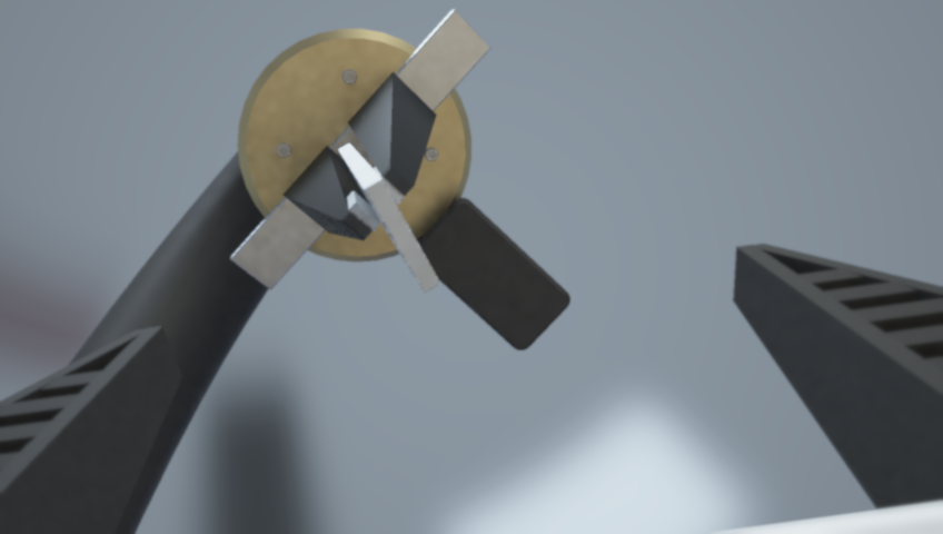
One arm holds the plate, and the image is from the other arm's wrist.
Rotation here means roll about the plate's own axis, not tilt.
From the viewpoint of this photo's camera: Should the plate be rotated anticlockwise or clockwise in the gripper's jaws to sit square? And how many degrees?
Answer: anticlockwise, 19 degrees
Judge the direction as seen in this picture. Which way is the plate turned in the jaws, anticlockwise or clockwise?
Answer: clockwise
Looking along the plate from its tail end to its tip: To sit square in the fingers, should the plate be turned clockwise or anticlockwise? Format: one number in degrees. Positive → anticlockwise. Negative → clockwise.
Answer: -19
